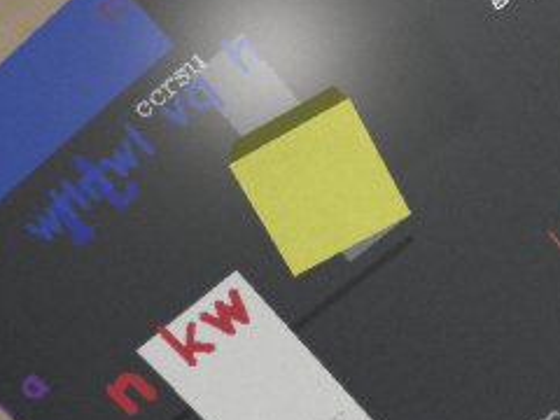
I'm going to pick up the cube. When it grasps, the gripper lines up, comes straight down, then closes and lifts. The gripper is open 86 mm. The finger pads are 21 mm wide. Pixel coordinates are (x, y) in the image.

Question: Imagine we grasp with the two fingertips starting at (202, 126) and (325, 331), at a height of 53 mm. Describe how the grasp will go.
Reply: The fingers miss it, and close on air.
